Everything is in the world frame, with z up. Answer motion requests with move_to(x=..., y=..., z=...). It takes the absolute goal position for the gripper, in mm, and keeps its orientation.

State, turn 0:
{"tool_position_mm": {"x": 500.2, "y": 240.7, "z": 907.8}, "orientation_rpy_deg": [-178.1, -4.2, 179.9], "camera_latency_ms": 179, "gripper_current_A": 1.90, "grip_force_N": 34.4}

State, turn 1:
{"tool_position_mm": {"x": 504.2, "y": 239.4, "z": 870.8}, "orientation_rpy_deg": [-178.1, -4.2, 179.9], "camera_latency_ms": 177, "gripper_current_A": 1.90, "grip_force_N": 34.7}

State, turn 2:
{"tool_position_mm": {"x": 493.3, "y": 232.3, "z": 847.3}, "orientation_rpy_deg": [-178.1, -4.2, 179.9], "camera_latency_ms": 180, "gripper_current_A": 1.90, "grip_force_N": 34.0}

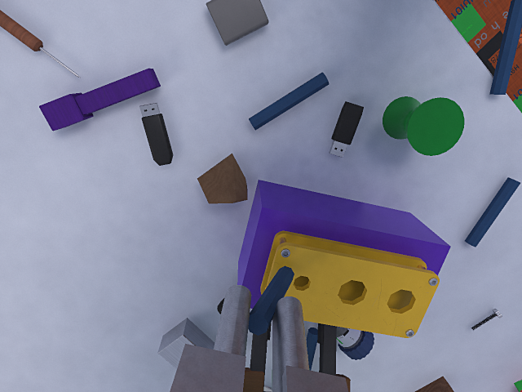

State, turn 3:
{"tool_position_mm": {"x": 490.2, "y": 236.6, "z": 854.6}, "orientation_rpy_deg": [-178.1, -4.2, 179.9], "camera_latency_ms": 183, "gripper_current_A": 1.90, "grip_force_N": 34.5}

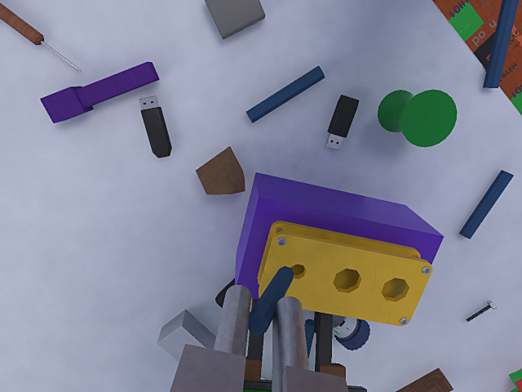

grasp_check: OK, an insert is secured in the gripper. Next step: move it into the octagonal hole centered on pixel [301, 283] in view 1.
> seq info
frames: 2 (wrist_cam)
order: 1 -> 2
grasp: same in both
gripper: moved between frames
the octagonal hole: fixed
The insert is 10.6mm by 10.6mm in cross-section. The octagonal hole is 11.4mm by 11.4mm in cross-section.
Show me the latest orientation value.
[-178.1, -4.2, 179.9]
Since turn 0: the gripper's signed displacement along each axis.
{"x": -10.0, "y": -4.1, "z": -53.2}
